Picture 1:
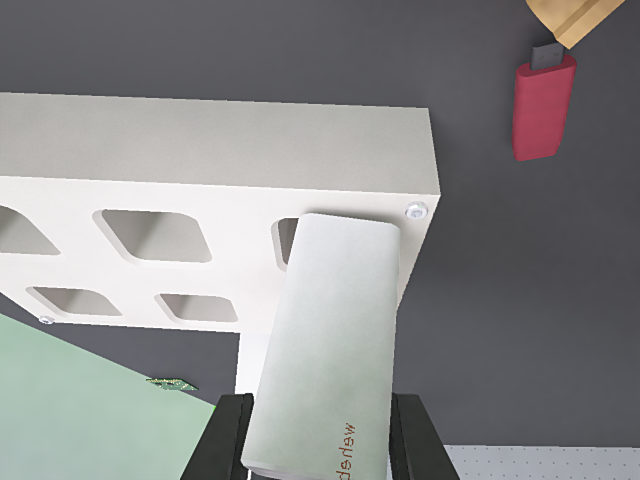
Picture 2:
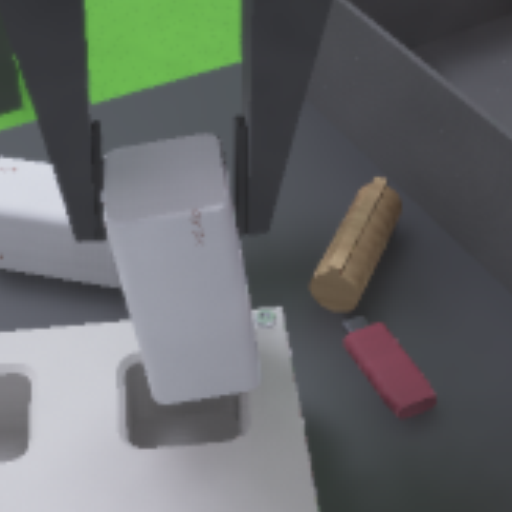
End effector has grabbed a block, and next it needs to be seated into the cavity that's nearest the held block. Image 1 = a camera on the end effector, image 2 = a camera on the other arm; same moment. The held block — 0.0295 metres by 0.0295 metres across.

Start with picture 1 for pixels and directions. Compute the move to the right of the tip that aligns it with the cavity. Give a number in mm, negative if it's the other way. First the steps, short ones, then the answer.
Tip at [347, 245], cavity at [325, 251]
Gap along the axis ≈ 3.4 mm
Pushed straight in, it lands at [347, 236]
Its miss has a component of 21.2 px to the right
Scale that way ≈ 3.1 px/mm
Offset = 21.2 / 3.1 = 6.8 mm
Final answer: -6.8
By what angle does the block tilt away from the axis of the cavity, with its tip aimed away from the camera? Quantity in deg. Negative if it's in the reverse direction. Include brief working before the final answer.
Tip at [347, 245]
50 mm back along its center line: [321, 417]
If it were straight, that would be at [343, 420]
The difference has a component of 0.1 px nearer to the camera
At about 0.82 px/mm, that's 0.1 / 0.82 = 0.1 mm
Its back end leans asin(0.1 / 50) = 0° that way
Final answer: 0
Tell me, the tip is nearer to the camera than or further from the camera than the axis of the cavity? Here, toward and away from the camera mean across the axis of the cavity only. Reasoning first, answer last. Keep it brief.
Picture 1: tip at [347, 245], cavity at [325, 251]
Picture 2: tip at [204, 358], cavity at [182, 394]
Let g be the gap along the axis, d the offset away from picture 1's camera, and s the offset to the right in picture 1
s ≈ 6.8 mm
In picture 1 it looks -2.1 mm out along the axis: 0.84 g + 0.54 d - 0.02 s = -2.1
In picture 2 it looks 9.1 mm out along the axis: 0.66 g - 0.75 d = 9.1
Solving: g = 3.5 mm, d = -9.1 mm
Final answer: Nearer
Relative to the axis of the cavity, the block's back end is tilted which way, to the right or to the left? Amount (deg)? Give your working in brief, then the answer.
Tip at [347, 245]
50 mm back along its center line: [321, 417]
If it were straight, that would be at [343, 420]
The difference has a component of 21.6 px to the left
At about 4.2 px/mm, that's 21.6 / 4.2 = 5.1 mm
Its back end leans asin(5.1 / 50) = 6° that way, so its tip points to the right
Final answer: Left, 6°
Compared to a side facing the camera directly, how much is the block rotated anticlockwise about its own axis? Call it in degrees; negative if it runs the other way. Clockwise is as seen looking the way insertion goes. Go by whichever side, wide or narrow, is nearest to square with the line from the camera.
1
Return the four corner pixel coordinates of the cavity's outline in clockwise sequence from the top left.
[275, 221], [377, 225], [367, 275], [283, 271]
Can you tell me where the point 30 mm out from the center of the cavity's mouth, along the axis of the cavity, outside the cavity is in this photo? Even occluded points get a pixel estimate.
[320, 337]
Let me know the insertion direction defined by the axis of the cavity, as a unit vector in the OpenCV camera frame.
[0.06, -0.83, 0.56]
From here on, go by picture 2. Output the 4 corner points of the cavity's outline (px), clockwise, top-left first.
[123, 357], [234, 347], [245, 434], [126, 445]
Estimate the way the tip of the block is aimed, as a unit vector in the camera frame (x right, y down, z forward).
[0.15, 0.73, 0.66]
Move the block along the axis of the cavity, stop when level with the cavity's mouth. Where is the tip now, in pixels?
[204, 367]
